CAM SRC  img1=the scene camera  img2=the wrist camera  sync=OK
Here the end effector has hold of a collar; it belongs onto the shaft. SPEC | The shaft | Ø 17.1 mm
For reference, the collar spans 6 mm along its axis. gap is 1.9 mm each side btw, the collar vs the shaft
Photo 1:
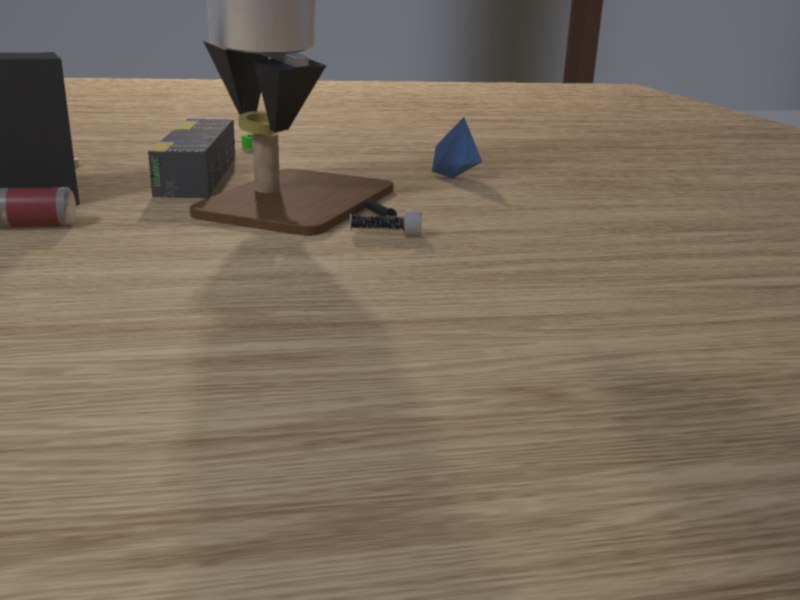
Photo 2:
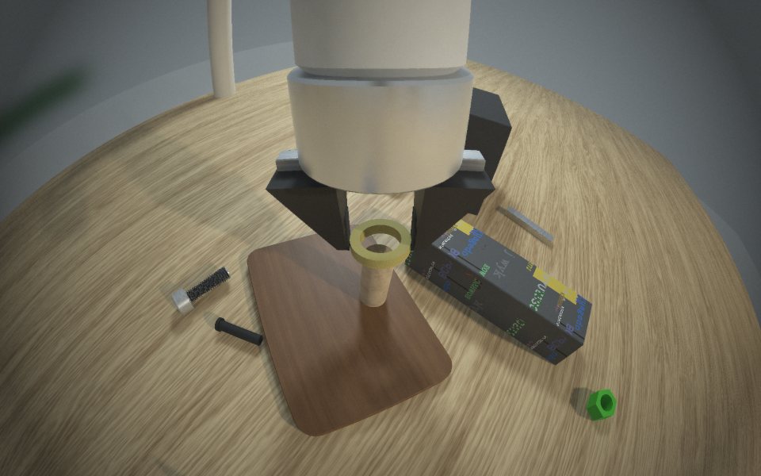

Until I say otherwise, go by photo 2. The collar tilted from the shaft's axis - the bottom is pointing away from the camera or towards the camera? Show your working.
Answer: If it were straight, the collar would be seen about 43° from end-on
It's seen about 46° from end-on
Its tail end leans 46 - 43 = 3° away from the camera, so its bottom points towards the camera
So: Towards

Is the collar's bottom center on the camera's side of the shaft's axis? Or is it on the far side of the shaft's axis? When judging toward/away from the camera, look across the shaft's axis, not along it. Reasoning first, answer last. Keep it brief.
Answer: Photo 2: bottom at (380, 246), shaft at (379, 256)
Photo 1: bottom at (262, 127), shaft at (265, 134)
Let g be the gap along the axis, d the offset away from photo 2's camera, and s the offset to the right in photo 2
s ≈ -0.4 mm
In photo 2 it looks 4.7 mm out along the axis: 0.66 g + 0.75 d = 4.7
In photo 1 it looks 4.6 mm out along the axis: 0.98 g - 0.08 d + 0.16 s = 4.6
Solving: g = 4.9 mm, d = 1.9 mm
So: Far side

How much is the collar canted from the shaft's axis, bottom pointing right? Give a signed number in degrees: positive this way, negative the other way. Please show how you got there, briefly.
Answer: Bottom at (380, 246)
10 mm back along its center line: (380, 232)
If it were straight, that would be at (382, 233)
The difference has a component of 2.5 px left
At about 2.04 px/mm, that's 2.5 / 2.04 = 1.2 mm
Its tail end leans asin(1.2 / 10) = 7° that way, so its bottom points right
So: 7
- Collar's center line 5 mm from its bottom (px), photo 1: (262, 119)
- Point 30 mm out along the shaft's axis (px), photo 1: (263, 87)
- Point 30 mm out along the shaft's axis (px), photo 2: (387, 212)
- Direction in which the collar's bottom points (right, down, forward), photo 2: [0.00, 0.74, 0.68]
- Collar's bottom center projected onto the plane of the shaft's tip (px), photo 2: (379, 253)
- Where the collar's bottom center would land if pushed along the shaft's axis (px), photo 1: (262, 134)
